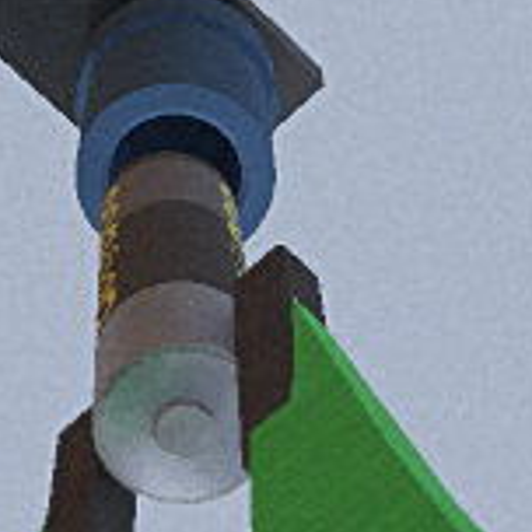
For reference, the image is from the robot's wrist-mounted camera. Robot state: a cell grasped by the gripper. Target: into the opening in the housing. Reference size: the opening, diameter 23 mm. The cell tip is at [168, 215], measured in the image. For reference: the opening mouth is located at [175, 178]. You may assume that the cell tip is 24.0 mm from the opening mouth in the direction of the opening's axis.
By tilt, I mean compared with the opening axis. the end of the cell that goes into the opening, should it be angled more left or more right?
right
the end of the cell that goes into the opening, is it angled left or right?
left
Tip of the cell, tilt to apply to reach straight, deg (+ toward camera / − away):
6°
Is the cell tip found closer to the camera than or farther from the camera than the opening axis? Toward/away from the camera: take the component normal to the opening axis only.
Closer
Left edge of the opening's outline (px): [108, 176]
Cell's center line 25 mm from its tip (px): [173, 275]
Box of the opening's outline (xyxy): [108, 116, 241, 237]
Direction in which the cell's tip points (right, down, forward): [-0.04, -0.35, 0.94]
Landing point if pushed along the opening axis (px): [170, 154]
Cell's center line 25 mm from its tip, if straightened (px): [166, 291]
